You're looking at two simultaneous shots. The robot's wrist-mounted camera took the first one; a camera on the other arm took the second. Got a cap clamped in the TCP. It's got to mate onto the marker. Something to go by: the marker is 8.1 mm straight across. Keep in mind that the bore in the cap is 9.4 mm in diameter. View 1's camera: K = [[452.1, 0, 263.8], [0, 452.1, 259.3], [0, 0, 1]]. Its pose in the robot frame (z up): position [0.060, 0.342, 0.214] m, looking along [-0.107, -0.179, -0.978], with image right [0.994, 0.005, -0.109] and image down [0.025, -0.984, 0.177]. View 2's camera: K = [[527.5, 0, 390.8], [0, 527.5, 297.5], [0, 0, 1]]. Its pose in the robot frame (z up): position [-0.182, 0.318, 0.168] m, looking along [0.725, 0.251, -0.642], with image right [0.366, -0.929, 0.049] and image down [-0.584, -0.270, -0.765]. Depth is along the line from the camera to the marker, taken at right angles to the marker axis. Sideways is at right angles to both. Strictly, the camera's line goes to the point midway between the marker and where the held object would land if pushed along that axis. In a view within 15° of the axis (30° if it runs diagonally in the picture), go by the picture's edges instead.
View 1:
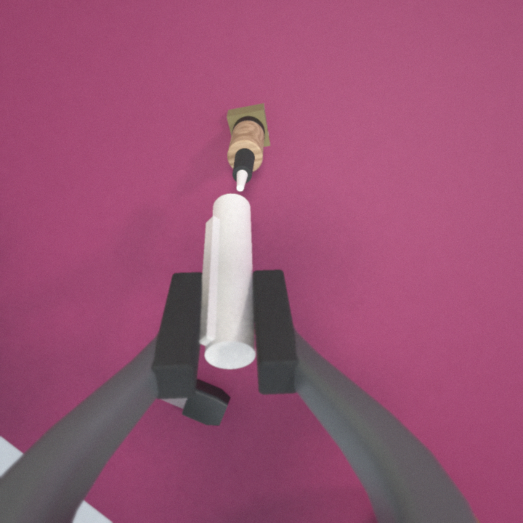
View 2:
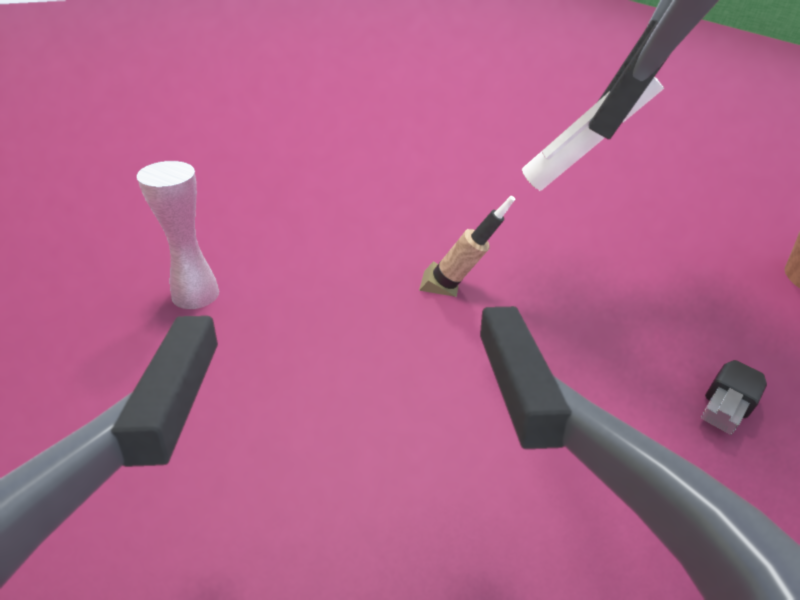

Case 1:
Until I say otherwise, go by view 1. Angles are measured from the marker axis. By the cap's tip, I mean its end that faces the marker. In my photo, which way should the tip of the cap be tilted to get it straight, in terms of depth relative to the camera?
Away from the camera

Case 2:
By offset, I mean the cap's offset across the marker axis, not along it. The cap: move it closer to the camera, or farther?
Closer

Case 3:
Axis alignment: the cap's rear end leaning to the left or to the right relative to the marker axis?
right

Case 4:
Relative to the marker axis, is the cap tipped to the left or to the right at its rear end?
right
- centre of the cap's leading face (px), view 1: [231, 208]
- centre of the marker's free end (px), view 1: [240, 188]
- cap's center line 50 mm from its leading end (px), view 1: [230, 332]
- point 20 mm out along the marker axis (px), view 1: [235, 216]
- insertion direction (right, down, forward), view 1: [0.03, -0.59, 0.81]
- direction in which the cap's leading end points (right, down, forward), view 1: [-0.04, -0.71, 0.70]
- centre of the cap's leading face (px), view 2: [531, 179]
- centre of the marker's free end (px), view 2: [512, 198]
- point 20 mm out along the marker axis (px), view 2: [542, 163]
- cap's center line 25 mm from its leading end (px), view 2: [580, 137]
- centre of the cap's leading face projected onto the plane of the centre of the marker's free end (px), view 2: [513, 201]
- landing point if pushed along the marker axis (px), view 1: [234, 190]
